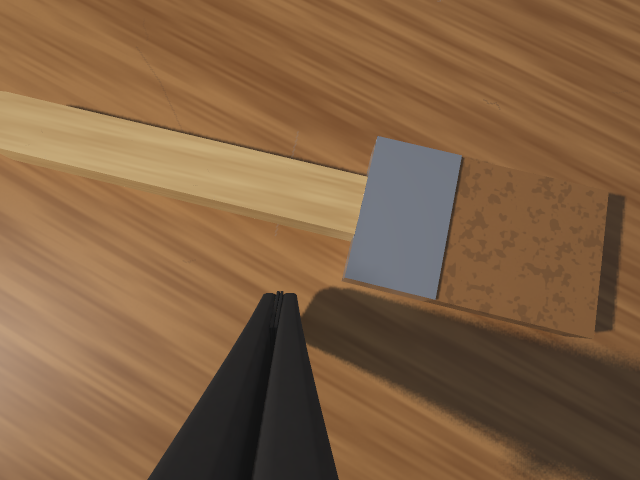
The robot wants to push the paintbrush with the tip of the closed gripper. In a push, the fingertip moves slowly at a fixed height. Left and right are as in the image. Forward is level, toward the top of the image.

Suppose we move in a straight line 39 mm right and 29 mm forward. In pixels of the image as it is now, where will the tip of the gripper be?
[412, 217]

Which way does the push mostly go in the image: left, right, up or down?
right

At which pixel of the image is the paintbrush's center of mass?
[341, 206]

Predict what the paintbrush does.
It slides, and turns counterclockwise by about 15° (seen from above).
